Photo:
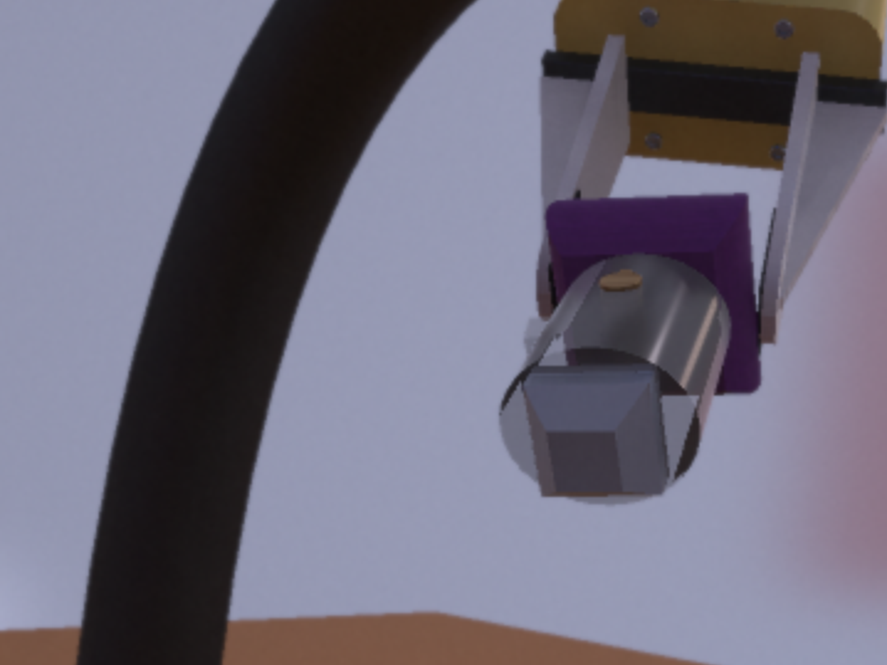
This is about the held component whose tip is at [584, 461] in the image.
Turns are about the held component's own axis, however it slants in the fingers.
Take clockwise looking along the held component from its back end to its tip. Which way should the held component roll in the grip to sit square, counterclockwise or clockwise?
Counterclockwise
